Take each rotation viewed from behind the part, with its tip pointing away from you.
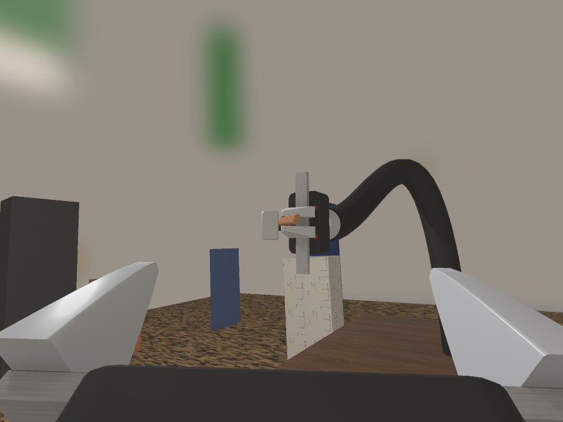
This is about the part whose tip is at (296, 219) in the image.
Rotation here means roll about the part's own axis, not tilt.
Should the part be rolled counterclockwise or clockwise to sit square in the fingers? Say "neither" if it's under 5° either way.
clockwise
